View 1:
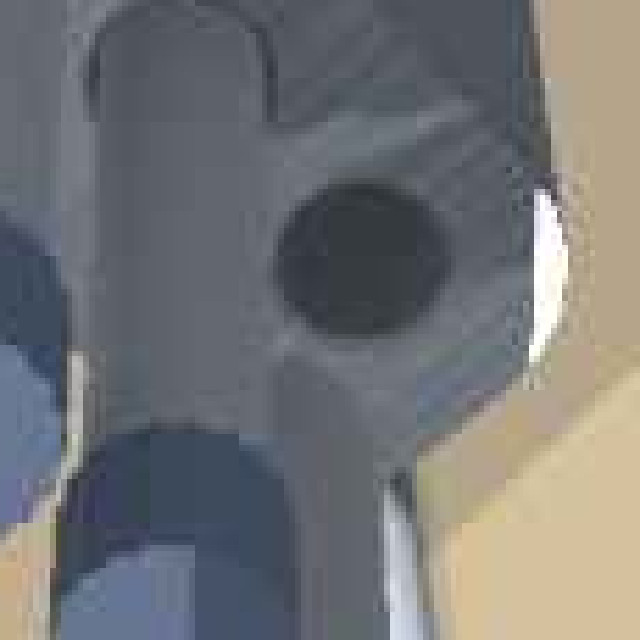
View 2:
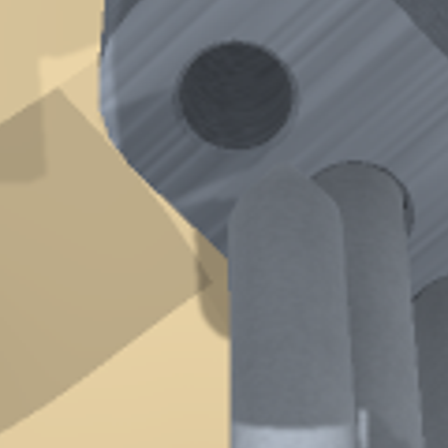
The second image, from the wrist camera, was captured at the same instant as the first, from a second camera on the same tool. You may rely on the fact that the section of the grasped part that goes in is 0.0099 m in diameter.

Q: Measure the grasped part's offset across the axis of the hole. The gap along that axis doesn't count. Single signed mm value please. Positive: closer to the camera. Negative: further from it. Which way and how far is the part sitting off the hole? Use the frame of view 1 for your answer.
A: 0.6
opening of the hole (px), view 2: [236, 101]
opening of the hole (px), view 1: [361, 268]
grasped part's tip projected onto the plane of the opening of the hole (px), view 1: [292, 263]
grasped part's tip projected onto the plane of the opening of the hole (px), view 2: [282, 104]
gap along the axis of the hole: 12.7 mm
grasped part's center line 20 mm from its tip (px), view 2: [288, 302]
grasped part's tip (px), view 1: [295, 371]
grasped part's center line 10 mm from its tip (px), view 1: [296, 459]
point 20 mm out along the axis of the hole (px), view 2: [235, 213]
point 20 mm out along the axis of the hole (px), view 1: [370, 444]
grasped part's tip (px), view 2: [283, 174]
